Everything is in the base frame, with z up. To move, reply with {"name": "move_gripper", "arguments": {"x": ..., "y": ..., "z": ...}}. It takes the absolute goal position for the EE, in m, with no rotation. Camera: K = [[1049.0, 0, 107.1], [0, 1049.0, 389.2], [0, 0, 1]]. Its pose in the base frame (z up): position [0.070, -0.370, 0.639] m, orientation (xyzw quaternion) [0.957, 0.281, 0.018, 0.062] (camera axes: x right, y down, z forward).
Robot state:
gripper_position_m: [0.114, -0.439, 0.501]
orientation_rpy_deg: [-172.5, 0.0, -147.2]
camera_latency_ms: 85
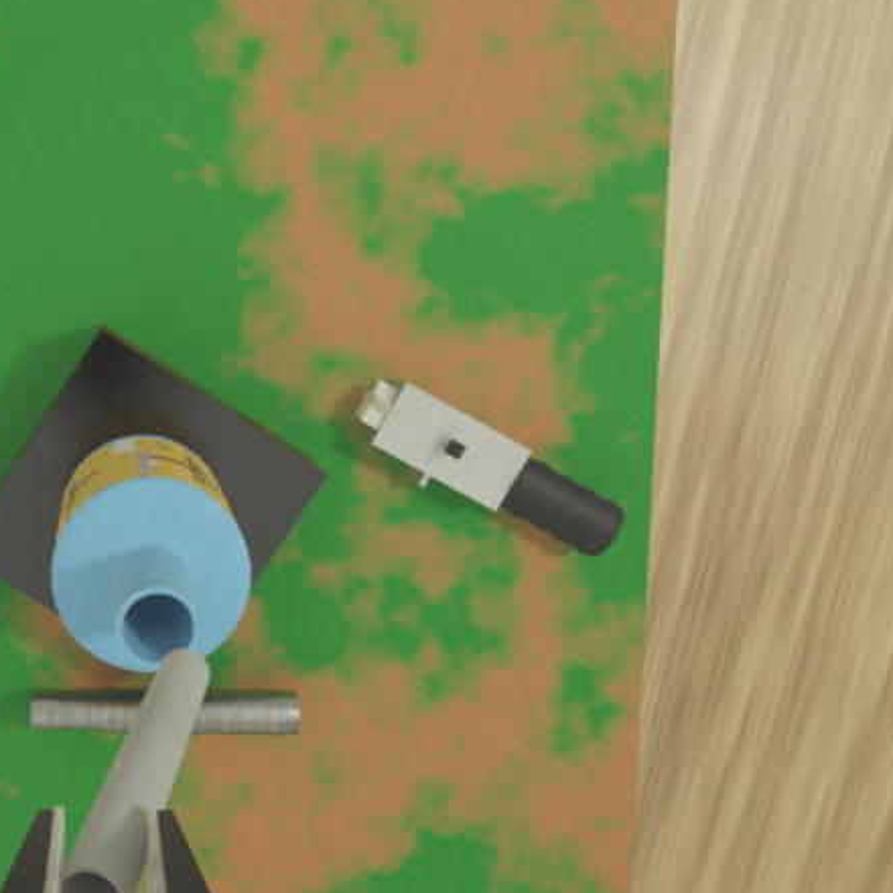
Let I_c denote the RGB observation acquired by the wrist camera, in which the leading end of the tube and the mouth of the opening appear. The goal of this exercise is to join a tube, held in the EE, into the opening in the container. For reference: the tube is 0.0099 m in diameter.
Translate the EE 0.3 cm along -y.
{"name": "move_gripper", "arguments": {"x": 0.114, "y": -0.442, "z": 0.501}}
